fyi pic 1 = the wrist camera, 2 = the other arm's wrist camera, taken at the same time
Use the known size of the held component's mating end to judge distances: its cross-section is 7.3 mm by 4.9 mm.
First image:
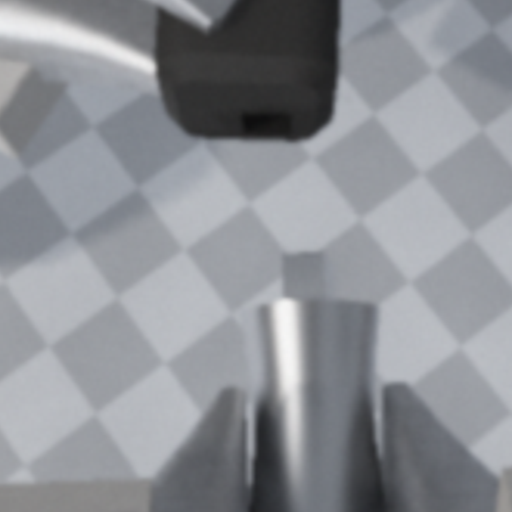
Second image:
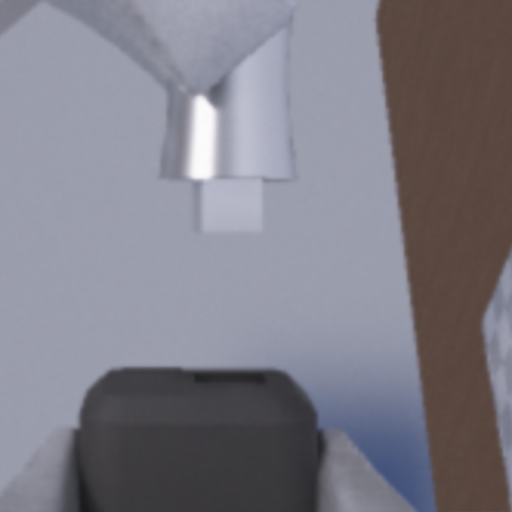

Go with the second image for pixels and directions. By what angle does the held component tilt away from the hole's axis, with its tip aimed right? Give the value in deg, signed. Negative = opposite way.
0.1
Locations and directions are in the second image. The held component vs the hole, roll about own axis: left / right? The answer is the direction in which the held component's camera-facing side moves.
Right
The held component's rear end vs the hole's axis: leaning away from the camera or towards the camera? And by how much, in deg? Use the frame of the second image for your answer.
3.6° away
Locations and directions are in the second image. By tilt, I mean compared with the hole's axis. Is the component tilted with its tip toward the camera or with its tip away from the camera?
It's tilted 3.6° with its tip toward the camera.
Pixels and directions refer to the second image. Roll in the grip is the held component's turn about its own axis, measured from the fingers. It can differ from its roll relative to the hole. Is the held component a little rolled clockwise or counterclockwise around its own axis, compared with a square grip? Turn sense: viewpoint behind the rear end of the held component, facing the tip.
Counterclockwise
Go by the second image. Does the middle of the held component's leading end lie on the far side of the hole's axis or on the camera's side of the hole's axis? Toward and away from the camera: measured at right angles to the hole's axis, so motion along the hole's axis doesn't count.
Far side
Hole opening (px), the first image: (266, 124)
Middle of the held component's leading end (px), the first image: (308, 257)
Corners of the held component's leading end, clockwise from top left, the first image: (281, 253), (323, 250), (334, 262), (294, 264)
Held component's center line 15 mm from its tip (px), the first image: (313, 386)
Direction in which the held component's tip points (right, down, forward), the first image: [-0.03, -0.96, 0.28]
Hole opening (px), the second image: (229, 377)
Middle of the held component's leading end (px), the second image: (226, 232)
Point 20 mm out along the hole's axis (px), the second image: (232, 205)
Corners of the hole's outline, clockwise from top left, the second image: (193, 372), (263, 373), (267, 383), (194, 382)
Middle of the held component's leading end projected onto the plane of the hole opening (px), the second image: (224, 368)
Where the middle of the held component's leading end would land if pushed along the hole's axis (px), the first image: (312, 125)
